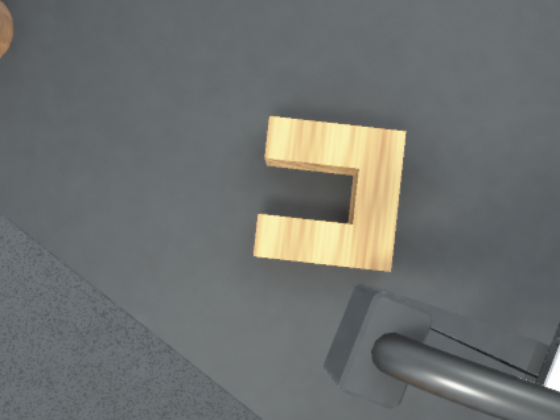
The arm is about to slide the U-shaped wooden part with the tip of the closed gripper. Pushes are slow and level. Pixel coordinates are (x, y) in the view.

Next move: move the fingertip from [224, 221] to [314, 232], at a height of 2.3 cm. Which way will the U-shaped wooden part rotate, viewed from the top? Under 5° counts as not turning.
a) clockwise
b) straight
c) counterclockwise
c
